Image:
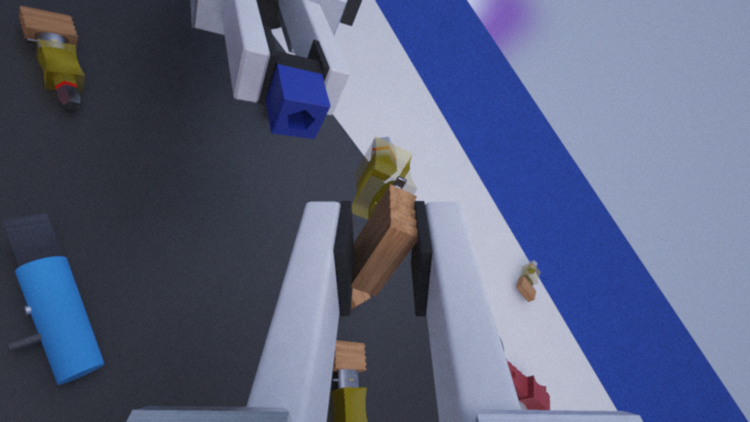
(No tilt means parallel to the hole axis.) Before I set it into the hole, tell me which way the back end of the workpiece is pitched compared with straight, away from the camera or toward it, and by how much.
Toward the camera by 27°
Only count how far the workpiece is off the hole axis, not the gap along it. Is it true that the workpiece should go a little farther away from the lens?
No
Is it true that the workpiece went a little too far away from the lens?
Yes
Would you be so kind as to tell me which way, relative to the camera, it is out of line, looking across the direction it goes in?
Away from the camera
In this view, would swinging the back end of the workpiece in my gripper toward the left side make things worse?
Yes
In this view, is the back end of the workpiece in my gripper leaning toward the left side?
Yes
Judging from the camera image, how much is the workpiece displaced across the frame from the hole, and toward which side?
24.8 mm toward the right
